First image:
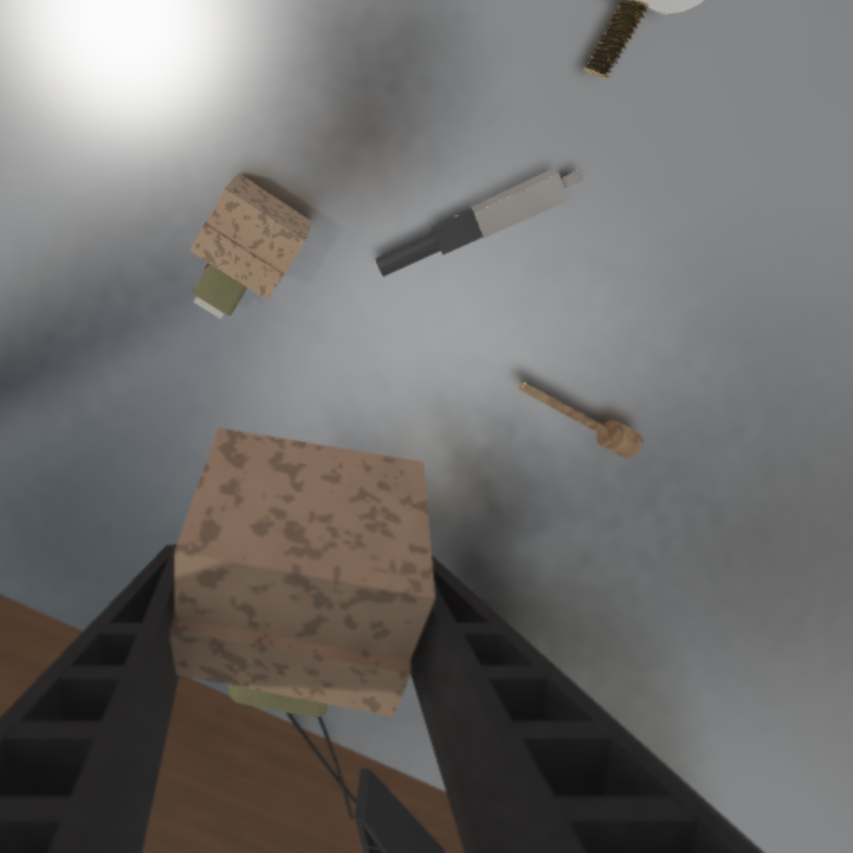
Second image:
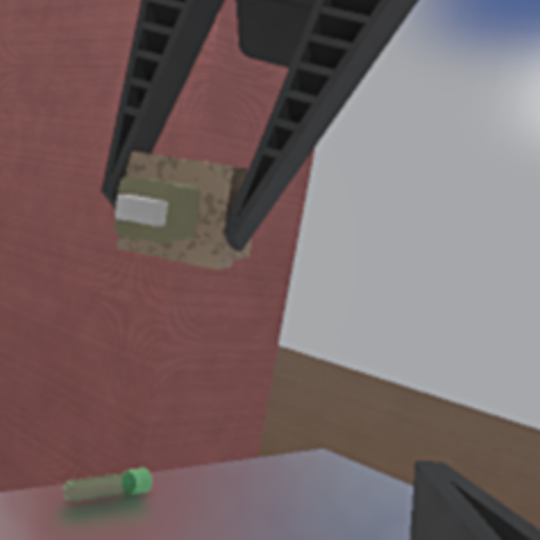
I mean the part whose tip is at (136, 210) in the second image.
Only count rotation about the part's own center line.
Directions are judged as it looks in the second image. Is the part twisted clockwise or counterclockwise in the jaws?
counterclockwise

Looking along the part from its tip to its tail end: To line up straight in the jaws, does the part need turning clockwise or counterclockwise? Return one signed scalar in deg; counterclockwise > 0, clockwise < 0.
-8.3

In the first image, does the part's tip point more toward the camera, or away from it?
away

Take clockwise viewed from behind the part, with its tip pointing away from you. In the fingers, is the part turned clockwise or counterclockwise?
clockwise

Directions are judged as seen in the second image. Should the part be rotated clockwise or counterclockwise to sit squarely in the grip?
clockwise
